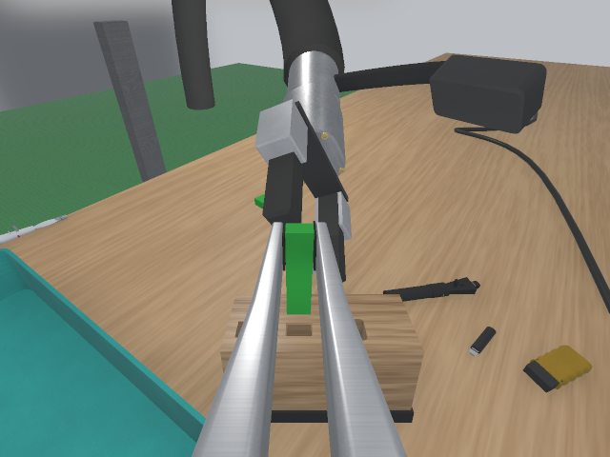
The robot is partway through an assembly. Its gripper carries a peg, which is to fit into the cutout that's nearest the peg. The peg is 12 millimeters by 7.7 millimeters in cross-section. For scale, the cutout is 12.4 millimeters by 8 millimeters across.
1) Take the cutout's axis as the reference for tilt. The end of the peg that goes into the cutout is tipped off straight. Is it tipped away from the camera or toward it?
away
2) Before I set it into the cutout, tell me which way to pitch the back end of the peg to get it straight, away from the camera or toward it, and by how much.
Away from the camera by 8°
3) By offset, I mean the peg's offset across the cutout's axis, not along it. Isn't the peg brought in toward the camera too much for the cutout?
No
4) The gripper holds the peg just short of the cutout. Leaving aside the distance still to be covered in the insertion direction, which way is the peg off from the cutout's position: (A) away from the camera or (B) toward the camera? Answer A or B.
A
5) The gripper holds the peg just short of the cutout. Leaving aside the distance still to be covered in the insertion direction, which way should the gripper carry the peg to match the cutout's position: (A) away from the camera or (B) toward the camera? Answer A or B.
B
